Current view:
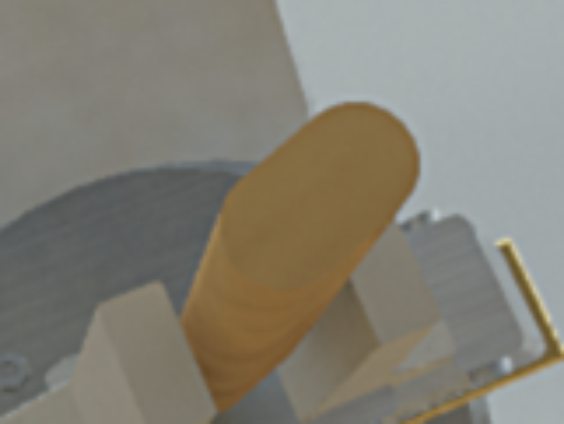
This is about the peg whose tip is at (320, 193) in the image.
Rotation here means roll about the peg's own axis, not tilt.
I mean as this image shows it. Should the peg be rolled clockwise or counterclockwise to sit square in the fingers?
Clockwise
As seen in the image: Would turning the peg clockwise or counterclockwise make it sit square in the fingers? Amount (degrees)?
Clockwise, 19°
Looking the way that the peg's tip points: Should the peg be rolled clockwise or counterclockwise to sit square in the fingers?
Counterclockwise
